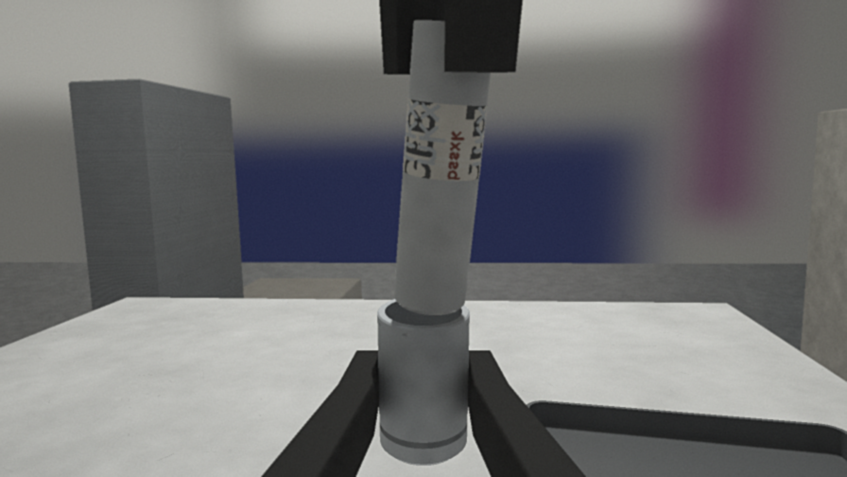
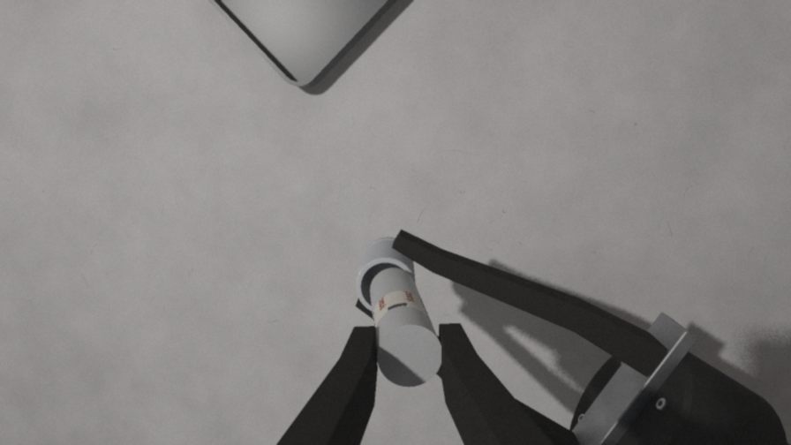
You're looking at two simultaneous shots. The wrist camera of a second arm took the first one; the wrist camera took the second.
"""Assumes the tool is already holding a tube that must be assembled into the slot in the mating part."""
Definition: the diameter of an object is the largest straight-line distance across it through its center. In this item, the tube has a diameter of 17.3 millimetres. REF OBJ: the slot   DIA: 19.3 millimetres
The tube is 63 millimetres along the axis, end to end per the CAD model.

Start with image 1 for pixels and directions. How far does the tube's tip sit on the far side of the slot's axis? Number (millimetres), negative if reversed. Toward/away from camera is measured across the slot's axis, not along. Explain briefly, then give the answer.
Image 1: tip at [429, 301], slot at [423, 310]
Image 2: tip at [392, 289], slot at [385, 286]
Let g be the gap along the axis, d the offset away from image 1's camera, and s the offset to the right in image 1
s ≈ 1.4 mm
In image 1 it looks 2.2 mm out along the axis: 0.93 g + 0.36 d = 2.2
In image 2 it looks 2.7 mm across the axis (right is positive): -0.89 d + 0.46 s = 2.7
Solving: g = 3.3 mm, d = -2.3 mm
Answer: -2.3
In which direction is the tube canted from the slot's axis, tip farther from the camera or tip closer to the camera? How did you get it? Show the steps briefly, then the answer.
If it were straight, the tube would be seen about 70° from end-on
It's seen about 67° from end-on
Its rear end leans 70 - 67 = 3° closer to the camera, so its tip points farther from the camera
Answer: farther
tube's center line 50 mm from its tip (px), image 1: [448, 89]
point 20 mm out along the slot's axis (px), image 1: [423, 232]
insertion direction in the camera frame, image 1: [0.00, 0.97, 0.25]
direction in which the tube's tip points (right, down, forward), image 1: [-0.08, 0.95, 0.29]
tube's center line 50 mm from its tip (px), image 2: [405, 337]
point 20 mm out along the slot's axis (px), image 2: [384, 305]
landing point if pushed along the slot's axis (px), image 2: [392, 286]
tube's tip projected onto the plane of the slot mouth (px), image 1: [429, 314]
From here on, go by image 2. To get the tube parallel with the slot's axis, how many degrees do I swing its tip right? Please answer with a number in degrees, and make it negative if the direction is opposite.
+5
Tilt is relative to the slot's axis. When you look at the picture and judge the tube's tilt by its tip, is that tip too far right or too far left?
The tip is too far left.
